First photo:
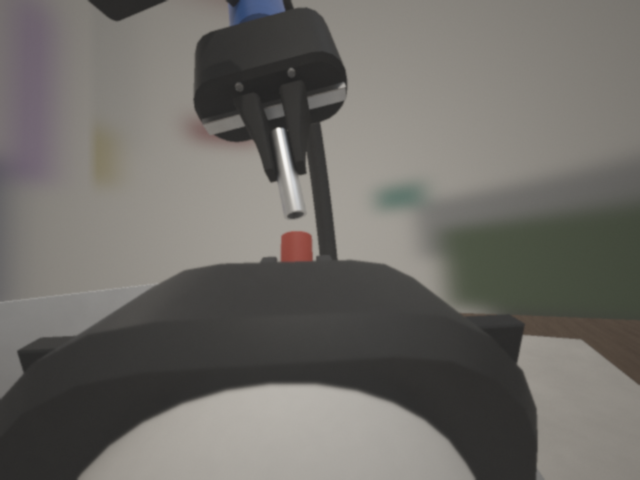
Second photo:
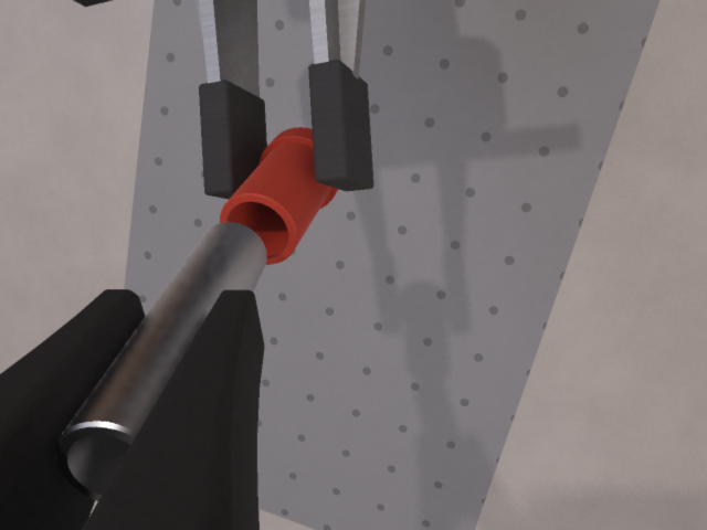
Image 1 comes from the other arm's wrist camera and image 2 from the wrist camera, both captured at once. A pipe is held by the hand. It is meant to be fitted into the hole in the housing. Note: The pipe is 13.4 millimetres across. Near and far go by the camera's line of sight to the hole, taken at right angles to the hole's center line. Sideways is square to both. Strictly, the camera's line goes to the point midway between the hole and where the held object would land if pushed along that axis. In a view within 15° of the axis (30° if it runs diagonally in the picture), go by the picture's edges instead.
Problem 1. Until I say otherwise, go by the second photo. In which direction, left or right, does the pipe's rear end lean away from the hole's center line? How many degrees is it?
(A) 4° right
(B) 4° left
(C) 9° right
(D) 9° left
A
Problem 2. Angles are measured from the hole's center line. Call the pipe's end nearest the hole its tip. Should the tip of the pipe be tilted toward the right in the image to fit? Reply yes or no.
yes
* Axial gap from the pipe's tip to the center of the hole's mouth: 12 mm
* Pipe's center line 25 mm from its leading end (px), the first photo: (287, 177)
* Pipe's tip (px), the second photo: (233, 253)
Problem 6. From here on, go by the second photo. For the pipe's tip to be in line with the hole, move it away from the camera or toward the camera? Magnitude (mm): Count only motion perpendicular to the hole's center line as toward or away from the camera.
Away, 2 mm
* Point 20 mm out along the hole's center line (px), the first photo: (296, 205)
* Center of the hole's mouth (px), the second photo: (257, 231)
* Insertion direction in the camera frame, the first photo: [0.05, 0.93, -0.36]
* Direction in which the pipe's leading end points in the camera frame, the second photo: [0.09, -0.46, 0.88]
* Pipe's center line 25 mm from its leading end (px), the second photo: (192, 323)
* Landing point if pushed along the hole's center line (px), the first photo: (295, 235)
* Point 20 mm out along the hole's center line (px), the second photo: (218, 284)
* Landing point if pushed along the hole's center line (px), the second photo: (256, 222)
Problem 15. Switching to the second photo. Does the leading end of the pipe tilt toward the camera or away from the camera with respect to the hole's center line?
Away
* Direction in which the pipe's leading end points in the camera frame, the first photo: [0.21, 0.94, -0.28]
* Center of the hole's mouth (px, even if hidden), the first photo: (296, 236)
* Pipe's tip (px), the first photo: (295, 215)
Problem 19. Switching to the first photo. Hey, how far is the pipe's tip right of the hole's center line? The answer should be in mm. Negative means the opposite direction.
0
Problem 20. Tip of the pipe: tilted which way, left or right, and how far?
10° to the right
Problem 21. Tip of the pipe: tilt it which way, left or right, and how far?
10° to the left
